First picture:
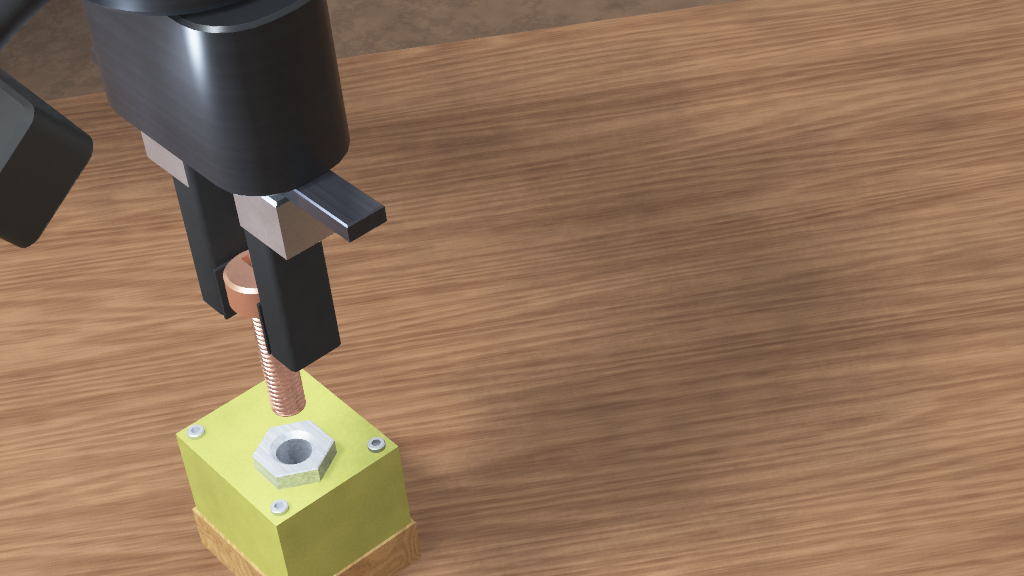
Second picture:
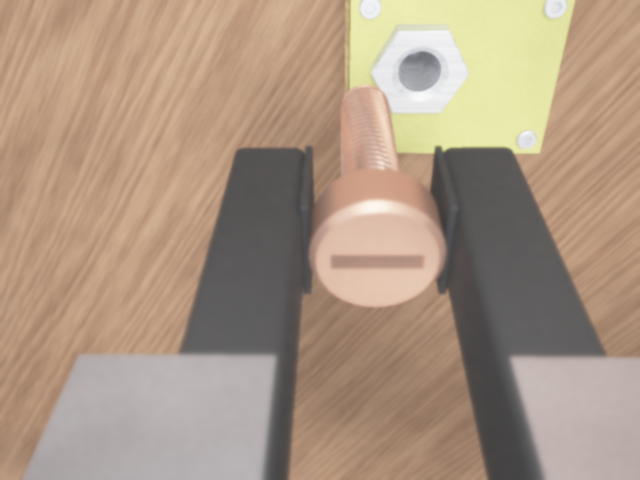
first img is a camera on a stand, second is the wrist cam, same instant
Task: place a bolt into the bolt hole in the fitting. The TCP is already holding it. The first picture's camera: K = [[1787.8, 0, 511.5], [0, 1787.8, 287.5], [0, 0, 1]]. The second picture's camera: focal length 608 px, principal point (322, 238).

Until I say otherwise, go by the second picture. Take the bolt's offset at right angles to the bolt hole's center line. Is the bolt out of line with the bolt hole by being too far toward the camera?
Yes
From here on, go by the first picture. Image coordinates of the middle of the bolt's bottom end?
(288, 405)
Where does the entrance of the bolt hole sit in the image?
(293, 447)
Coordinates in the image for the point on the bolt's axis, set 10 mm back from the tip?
(284, 383)
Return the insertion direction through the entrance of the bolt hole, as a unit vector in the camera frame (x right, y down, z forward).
[0.08, 0.76, 0.64]
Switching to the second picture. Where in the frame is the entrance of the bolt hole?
(420, 74)
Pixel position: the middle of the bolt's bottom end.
(365, 106)
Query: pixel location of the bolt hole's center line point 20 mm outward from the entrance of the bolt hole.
(427, 103)
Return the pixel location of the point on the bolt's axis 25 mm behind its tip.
(369, 158)
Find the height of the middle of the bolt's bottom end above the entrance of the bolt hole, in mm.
37
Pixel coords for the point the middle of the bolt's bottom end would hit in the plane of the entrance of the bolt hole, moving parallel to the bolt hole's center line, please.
(361, 50)
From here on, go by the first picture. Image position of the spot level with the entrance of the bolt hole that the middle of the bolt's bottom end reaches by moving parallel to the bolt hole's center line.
(306, 483)
